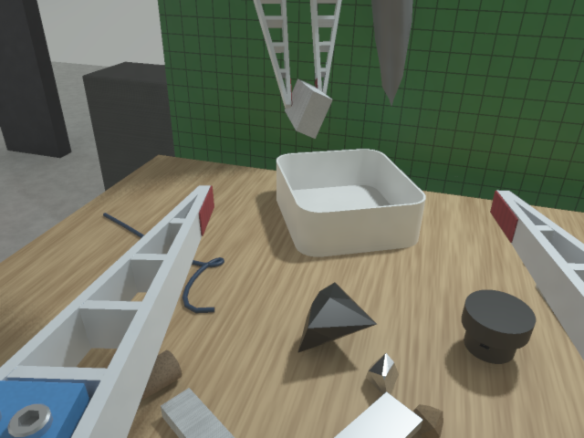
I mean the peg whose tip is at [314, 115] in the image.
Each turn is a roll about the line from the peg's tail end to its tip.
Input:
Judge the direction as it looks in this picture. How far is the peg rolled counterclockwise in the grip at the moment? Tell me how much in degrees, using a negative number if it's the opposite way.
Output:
-24

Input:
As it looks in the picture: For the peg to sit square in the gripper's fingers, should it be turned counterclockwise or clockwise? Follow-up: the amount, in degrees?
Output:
counterclockwise, 24°

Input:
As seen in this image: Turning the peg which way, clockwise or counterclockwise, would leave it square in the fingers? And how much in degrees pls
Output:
counterclockwise, 24°

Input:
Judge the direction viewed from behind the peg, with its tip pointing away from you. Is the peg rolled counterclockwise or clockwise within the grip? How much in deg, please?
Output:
counterclockwise, 24°

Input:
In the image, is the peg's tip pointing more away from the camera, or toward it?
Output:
toward
